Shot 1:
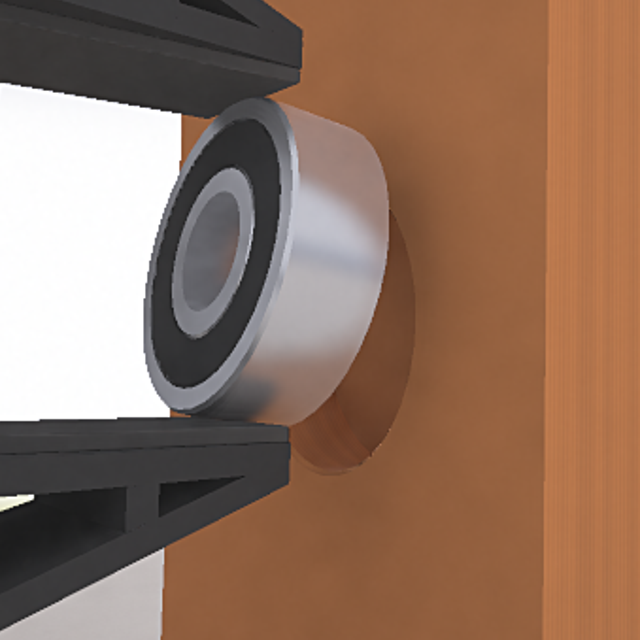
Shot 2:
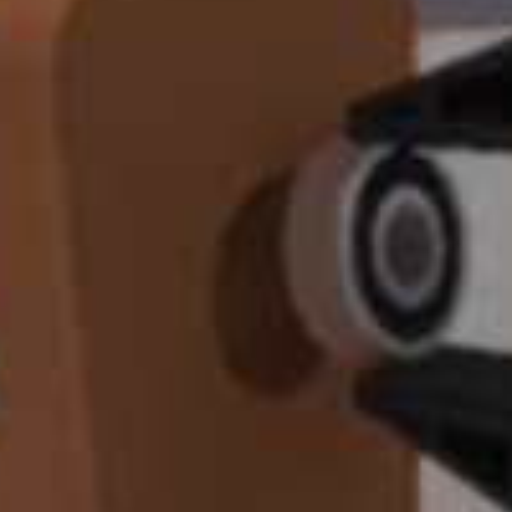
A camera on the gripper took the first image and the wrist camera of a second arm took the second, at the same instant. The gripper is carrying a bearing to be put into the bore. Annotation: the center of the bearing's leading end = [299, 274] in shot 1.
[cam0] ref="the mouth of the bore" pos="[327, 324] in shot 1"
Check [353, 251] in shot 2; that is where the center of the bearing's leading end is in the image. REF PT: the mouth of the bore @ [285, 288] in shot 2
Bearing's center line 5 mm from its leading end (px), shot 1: [241, 258]
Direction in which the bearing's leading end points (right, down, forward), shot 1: [0.76, 0.22, 0.61]
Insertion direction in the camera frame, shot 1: [0.76, 0.06, 0.64]
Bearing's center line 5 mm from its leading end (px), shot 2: [390, 248]
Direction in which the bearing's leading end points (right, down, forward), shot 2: [-0.76, -0.09, 0.65]
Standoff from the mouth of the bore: 5.7 mm
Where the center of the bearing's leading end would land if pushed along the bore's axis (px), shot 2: [311, 246]
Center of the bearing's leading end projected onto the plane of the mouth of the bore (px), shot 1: [362, 278]

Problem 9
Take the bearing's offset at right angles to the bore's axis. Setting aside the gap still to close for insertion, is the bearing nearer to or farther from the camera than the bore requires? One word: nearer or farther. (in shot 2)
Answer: farther

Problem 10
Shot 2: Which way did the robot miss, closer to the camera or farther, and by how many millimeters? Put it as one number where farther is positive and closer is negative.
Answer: +4.0 mm

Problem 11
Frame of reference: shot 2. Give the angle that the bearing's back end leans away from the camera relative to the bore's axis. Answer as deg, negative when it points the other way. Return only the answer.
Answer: -3

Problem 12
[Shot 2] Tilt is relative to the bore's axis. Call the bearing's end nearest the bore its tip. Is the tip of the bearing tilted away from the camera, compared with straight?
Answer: Yes

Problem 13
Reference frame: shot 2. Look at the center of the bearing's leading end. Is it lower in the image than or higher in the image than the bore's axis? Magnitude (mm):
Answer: 4.9 mm higher
